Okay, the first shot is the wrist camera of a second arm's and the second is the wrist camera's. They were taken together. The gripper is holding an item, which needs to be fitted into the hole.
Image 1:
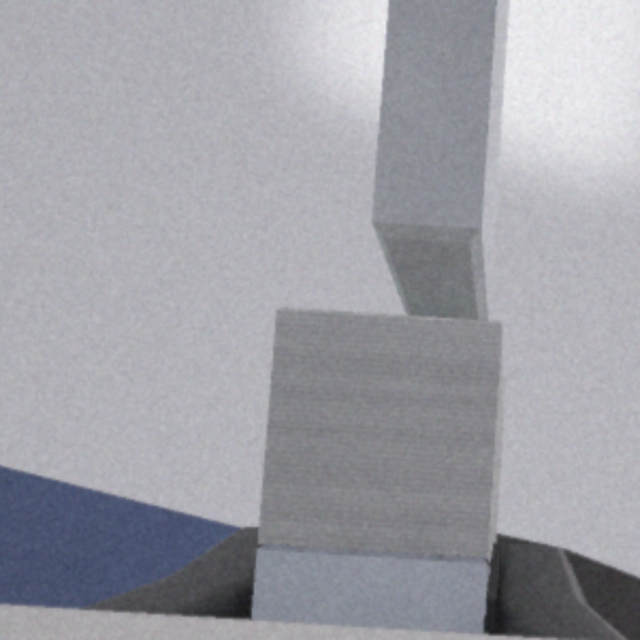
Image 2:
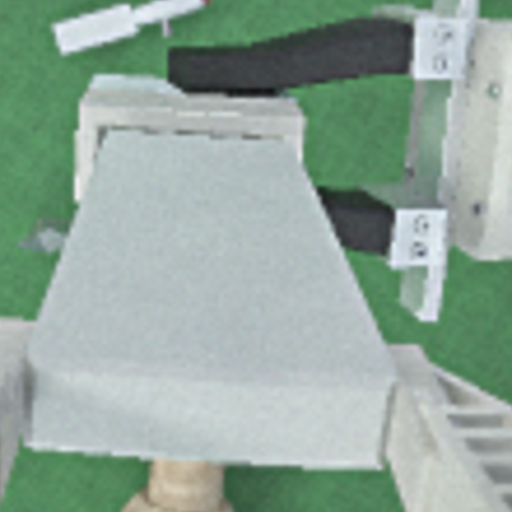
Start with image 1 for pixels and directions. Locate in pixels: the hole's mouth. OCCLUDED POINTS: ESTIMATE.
(412, 366)

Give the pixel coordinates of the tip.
(438, 290)

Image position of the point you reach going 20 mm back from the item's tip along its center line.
(448, 140)

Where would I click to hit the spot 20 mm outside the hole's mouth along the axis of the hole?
(423, 217)

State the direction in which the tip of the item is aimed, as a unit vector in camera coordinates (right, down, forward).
[-0.06, 1.00, -0.07]

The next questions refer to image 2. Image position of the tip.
(198, 160)

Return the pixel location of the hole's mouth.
(189, 161)

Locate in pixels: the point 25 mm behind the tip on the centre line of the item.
(199, 188)

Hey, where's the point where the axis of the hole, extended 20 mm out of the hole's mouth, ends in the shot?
(189, 183)

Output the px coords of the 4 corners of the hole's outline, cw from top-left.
(100, 128), (281, 140), (276, 194), (97, 182)

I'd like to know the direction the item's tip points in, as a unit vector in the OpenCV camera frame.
[0.04, -0.17, 0.98]

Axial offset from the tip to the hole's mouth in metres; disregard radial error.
0.0099 m

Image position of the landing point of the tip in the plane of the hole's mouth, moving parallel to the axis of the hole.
(197, 150)

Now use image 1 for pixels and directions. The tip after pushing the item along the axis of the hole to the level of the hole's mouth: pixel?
(433, 364)

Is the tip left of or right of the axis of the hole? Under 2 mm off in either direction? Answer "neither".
right

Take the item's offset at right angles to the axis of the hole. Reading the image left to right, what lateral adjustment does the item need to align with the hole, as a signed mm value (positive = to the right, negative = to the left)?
-2.6 mm

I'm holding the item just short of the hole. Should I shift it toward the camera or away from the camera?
I should shift it away from the camera.

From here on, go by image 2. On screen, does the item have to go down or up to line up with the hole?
Down

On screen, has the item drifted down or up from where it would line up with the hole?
Up
